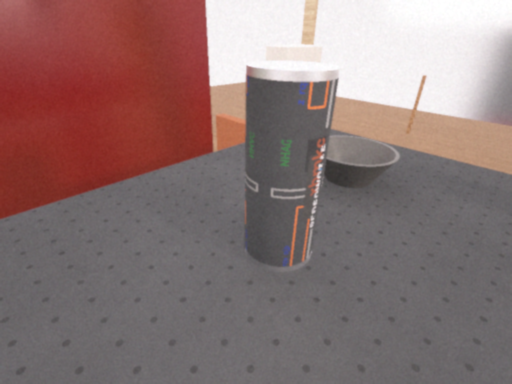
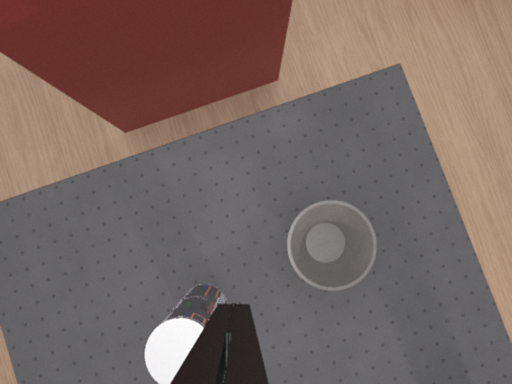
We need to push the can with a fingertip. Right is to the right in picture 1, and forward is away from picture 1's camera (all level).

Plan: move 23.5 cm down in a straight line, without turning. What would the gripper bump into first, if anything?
Nothing
